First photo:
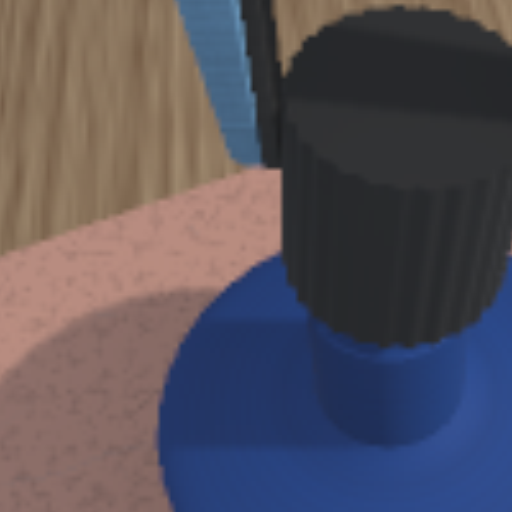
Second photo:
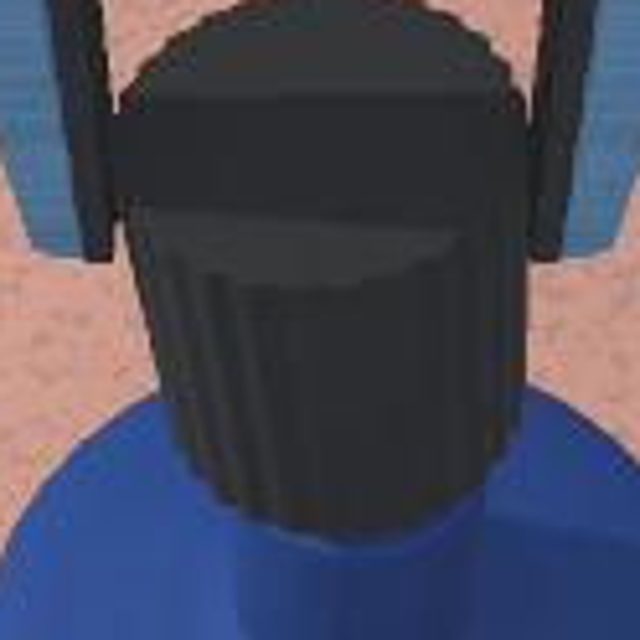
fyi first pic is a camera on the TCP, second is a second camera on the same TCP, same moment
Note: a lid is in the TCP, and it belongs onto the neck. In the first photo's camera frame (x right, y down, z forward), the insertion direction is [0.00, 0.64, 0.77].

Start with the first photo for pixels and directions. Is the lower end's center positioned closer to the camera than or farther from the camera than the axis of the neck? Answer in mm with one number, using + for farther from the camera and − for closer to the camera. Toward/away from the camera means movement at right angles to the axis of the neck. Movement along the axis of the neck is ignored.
0.0

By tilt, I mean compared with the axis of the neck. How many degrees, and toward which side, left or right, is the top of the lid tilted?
5 degrees, right

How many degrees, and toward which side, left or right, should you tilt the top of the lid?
5 degrees, left

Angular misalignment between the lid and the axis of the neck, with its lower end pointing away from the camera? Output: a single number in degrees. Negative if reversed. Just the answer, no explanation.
0
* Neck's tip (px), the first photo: (387, 287)
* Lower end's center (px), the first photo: (394, 254)
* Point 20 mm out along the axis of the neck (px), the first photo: (384, 167)
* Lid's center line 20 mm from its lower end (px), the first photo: (409, 122)
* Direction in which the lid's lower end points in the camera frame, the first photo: [-0.08, 0.64, 0.76]
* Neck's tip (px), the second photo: (357, 439)
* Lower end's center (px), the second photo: (345, 386)
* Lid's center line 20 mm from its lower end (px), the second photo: (321, 177)
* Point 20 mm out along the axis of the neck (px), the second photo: (362, 242)
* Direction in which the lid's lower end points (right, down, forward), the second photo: [0.08, 0.63, 0.78]
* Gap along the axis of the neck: 6.0 mm
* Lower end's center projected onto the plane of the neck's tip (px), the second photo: (344, 440)
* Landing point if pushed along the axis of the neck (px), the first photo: (395, 287)
